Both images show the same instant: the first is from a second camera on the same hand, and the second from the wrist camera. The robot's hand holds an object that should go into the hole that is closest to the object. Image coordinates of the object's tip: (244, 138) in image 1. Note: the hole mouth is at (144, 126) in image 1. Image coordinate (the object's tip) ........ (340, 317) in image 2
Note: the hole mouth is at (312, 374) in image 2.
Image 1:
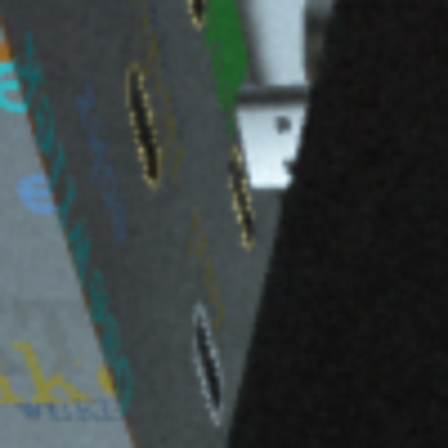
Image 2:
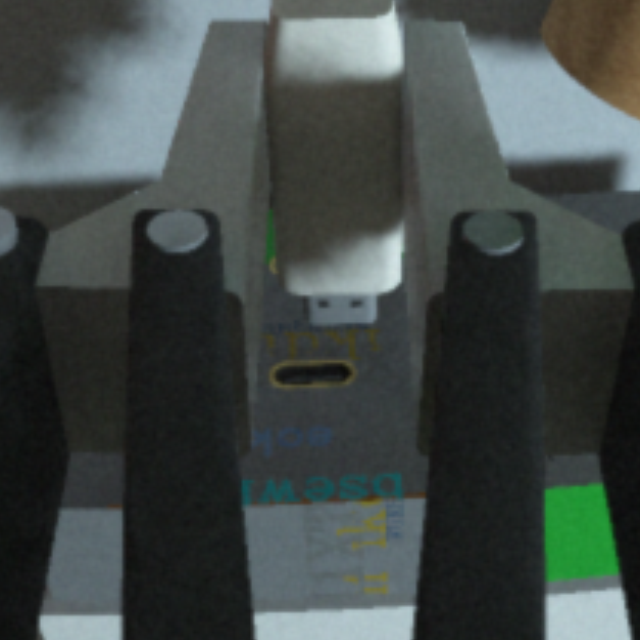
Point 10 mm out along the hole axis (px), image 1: (284, 117)
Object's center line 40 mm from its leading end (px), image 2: (331, 7)
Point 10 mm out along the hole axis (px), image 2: (308, 309)
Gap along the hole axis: 0.61 cm
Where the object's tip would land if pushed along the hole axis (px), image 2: (342, 356)
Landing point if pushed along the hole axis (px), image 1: (161, 143)
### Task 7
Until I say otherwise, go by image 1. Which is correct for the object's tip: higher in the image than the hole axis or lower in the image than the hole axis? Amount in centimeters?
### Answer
Lower, 0.12 cm
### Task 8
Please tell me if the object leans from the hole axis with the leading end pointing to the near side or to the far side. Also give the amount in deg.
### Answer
0°
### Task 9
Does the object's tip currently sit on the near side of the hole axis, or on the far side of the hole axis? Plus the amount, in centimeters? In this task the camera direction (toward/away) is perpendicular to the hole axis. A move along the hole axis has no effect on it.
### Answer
Far side, 0.43 cm
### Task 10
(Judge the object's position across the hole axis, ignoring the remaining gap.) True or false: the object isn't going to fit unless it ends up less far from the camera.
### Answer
True
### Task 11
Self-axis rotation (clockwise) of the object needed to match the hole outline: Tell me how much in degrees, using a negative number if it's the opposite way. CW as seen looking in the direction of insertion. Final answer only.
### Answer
-2
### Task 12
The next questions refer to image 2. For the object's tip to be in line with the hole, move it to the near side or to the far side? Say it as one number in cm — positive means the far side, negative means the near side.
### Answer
-0.27
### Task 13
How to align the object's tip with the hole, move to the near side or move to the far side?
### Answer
Near side
